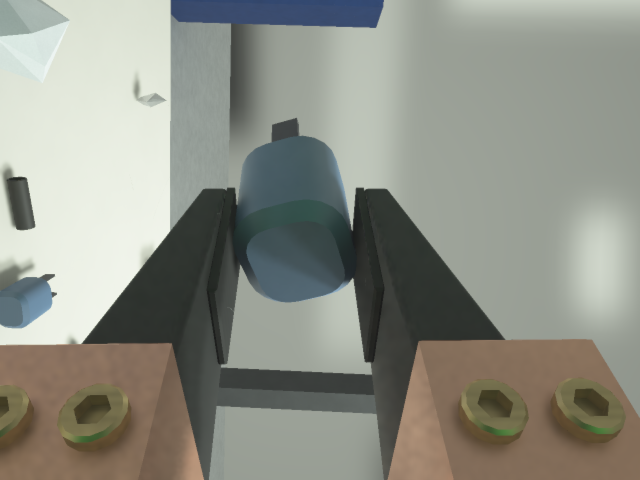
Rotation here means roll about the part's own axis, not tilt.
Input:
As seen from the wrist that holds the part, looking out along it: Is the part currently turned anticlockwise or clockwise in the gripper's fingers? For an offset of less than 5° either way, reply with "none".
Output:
anticlockwise
